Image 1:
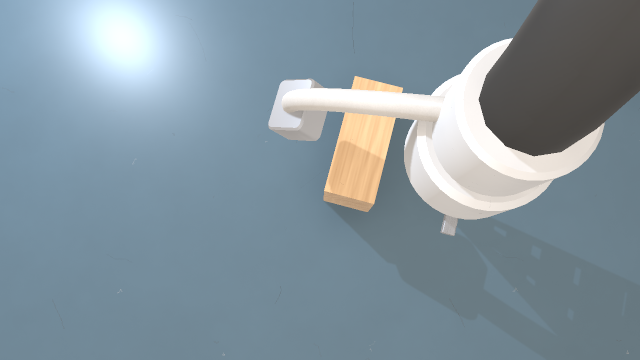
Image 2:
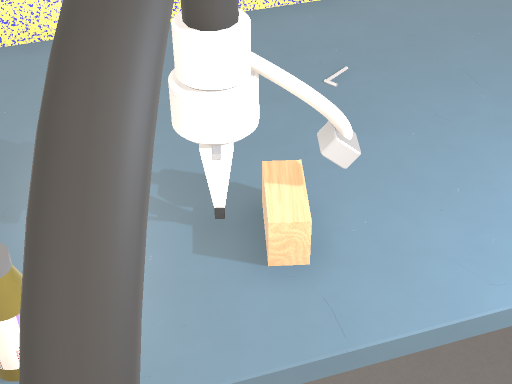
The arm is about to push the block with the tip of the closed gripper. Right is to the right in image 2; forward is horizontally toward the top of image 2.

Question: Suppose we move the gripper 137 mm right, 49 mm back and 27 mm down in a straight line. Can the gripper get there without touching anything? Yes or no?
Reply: No
